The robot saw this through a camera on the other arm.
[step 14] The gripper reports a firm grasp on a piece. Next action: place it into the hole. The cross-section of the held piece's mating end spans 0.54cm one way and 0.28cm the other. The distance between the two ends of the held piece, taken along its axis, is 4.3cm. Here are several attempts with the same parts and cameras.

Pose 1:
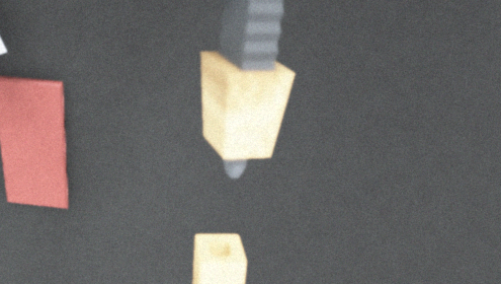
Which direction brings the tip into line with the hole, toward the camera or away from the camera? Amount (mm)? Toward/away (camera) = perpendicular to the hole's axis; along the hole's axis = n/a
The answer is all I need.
away, 0.2 mm
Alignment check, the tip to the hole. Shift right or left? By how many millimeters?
left, 1.2 mm
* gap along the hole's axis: 13.6 mm

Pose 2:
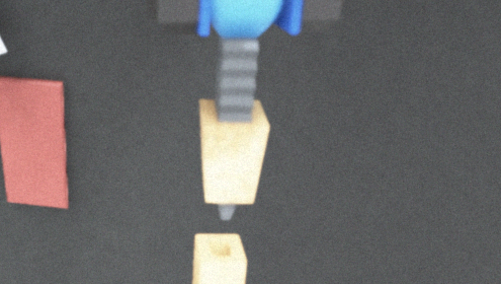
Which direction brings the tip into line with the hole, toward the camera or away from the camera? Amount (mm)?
toward, 1.6 mm
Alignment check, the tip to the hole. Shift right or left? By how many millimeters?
left, 0.5 mm
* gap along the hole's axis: 5.3 mm

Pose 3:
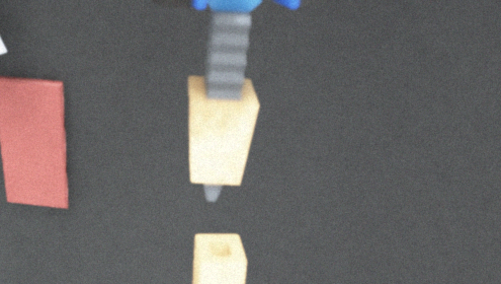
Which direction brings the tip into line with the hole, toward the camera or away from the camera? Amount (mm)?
away, 0.3 mm
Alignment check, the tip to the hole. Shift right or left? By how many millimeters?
right, 2.1 mm
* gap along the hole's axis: 9.4 mm

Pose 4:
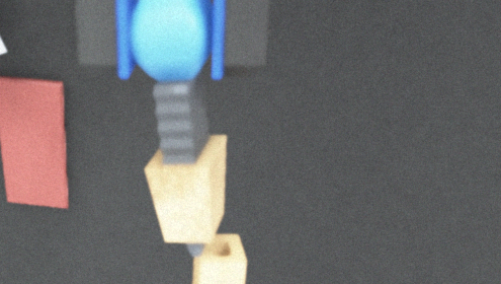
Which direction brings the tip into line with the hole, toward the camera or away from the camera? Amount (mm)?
away, 2.8 mm
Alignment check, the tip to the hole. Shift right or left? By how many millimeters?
right, 3.7 mm
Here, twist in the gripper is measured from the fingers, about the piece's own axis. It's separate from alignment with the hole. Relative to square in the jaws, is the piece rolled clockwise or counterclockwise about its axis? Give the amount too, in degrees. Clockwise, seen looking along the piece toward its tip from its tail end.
clockwise, 9°
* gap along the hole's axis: 0.3 mm

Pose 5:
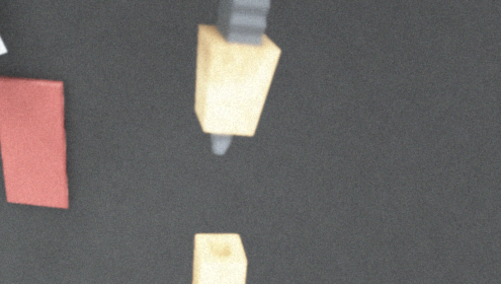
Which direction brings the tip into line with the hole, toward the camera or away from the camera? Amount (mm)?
toward, 0.7 mm
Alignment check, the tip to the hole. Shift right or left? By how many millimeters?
right, 1.4 mm
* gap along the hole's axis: 17.1 mm

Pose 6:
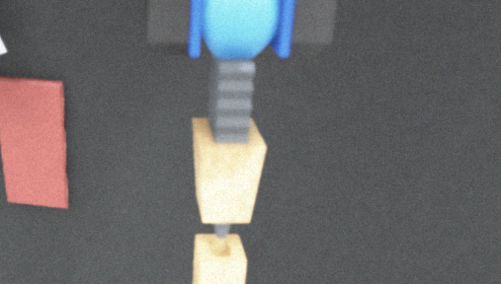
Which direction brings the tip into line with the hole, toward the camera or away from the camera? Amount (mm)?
away, 0.2 mm
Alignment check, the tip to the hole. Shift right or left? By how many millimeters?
right, 0.1 mm
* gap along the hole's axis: 2.6 mm

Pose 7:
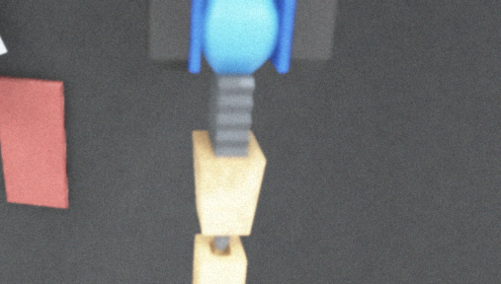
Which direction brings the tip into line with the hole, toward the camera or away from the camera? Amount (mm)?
0.0 mm
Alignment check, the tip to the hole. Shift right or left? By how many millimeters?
0.0 mm
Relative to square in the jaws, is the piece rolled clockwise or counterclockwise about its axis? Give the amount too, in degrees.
0°
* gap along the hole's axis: 0.4 mm

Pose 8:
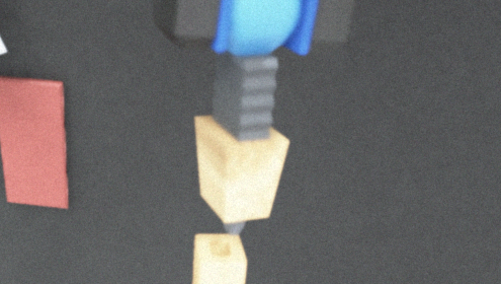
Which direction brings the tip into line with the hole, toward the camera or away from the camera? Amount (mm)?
away, 0.8 mm
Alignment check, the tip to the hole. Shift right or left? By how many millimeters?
left, 1.7 mm
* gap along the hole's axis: 3.6 mm
